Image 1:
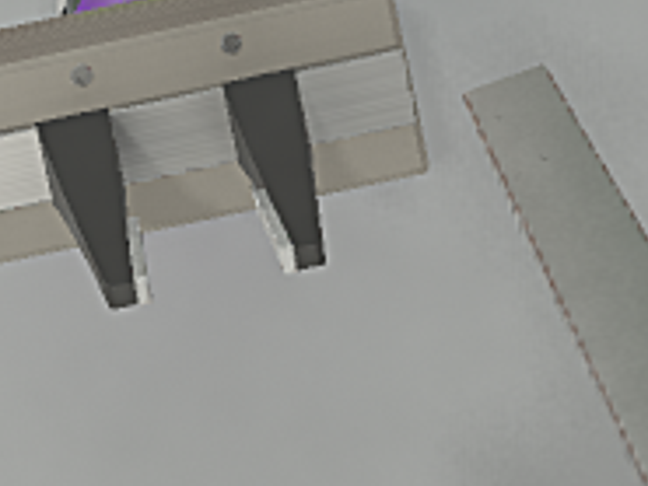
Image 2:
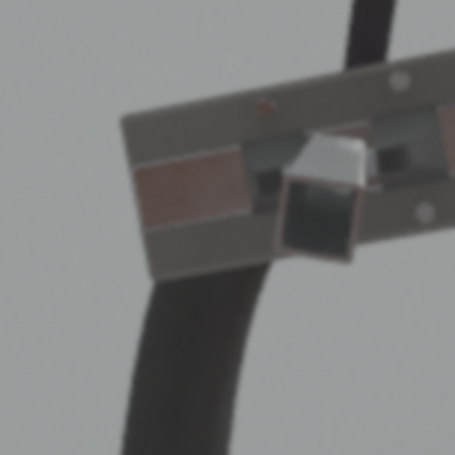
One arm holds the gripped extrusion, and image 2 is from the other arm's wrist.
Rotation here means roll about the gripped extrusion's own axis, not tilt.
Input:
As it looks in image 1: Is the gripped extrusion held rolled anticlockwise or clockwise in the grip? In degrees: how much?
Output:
19.5° anticlockwise
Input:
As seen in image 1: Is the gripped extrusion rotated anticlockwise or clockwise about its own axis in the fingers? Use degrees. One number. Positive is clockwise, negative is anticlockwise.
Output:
-19.5
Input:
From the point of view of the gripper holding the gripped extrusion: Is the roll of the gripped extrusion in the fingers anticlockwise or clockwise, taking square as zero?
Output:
Anticlockwise
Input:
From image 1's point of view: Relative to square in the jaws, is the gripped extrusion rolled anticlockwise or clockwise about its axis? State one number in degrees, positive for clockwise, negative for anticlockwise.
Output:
-19.5
